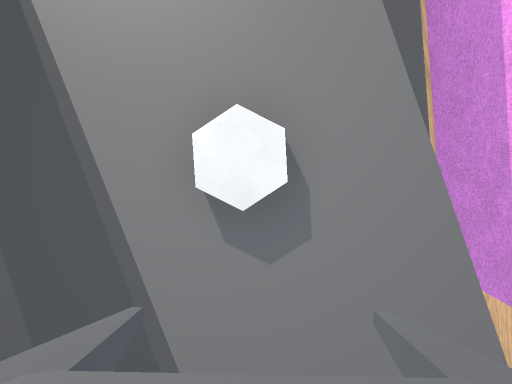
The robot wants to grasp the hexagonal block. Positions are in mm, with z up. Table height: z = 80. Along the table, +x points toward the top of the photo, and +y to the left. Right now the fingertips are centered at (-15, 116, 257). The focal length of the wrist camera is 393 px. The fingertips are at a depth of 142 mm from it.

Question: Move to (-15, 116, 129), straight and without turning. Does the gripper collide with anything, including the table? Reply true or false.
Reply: false
